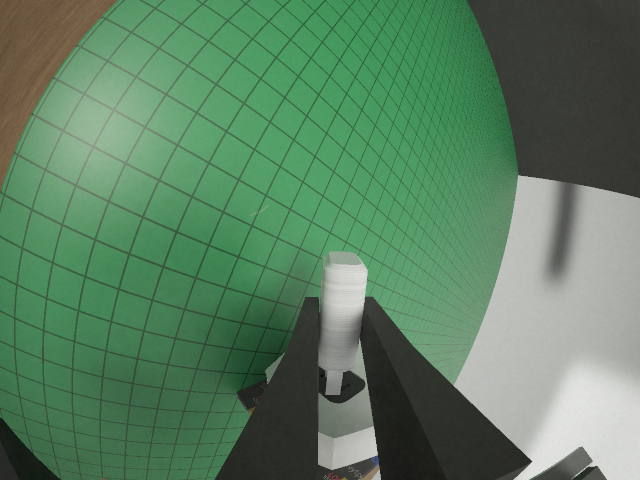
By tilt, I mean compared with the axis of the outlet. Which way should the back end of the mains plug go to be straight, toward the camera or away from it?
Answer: Toward the camera, by 6°.

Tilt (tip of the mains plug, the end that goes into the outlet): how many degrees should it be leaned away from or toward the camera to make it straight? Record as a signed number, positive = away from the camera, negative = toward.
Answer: 6°

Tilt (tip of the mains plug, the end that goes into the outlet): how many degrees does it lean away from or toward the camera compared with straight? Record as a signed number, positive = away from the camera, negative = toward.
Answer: -6°

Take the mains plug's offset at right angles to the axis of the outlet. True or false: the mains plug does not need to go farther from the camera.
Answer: False

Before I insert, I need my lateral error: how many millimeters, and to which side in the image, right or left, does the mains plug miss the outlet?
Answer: 1.2 mm, left

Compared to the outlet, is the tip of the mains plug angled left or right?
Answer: Left.

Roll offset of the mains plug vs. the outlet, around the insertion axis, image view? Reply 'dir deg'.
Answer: cw 40

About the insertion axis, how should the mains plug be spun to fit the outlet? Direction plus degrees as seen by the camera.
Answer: CCW 40°
